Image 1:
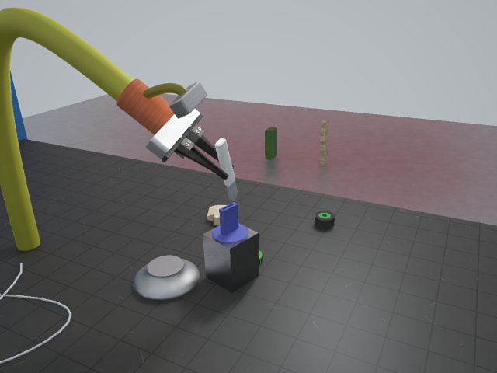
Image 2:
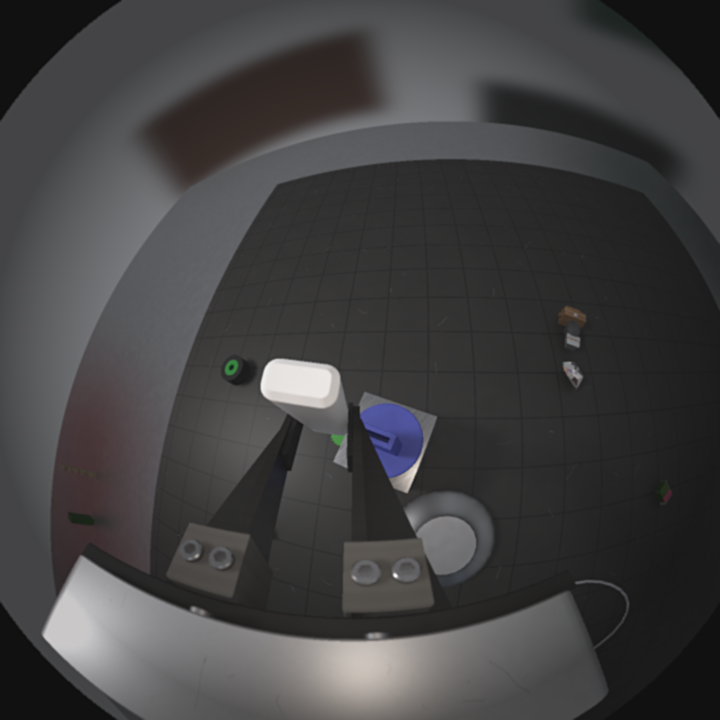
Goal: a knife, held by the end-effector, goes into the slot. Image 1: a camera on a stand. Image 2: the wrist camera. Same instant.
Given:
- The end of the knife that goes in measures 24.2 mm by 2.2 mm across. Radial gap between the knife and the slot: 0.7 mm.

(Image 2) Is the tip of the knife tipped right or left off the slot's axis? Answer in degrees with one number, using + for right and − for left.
-13

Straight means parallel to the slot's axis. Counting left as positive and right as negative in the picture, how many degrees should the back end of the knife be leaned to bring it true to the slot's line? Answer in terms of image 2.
13°

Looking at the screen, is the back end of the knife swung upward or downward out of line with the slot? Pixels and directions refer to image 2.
downward

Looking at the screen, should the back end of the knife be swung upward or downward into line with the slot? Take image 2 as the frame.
upward

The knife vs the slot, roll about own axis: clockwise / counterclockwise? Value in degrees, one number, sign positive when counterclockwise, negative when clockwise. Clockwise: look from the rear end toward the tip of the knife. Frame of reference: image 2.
16

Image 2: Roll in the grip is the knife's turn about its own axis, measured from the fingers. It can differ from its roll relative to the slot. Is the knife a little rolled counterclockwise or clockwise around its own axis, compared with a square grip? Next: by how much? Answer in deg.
Clockwise, 9 deg

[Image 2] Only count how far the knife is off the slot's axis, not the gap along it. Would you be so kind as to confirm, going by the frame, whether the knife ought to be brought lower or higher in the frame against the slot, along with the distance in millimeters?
Lower, 2.0 mm
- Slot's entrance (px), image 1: (228, 206)
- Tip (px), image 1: (234, 199)
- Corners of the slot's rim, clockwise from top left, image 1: (221, 208), (233, 203), (235, 204), (223, 209)
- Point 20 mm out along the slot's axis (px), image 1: (227, 195)
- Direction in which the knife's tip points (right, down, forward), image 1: [0.18, 0.80, 0.57]
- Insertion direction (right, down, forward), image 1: [0.02, 0.91, 0.41]
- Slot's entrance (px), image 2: (370, 433)
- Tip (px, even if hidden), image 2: (336, 430)
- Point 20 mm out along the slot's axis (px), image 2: (363, 427)
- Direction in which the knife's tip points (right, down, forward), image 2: [0.00, 0.36, 0.93]
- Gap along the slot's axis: 2.6 mm
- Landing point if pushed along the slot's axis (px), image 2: (337, 431)
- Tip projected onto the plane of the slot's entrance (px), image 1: (234, 200)

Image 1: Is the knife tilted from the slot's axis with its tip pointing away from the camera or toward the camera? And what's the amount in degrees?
Away, 10 deg

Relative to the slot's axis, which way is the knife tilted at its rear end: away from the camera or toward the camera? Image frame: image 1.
Toward
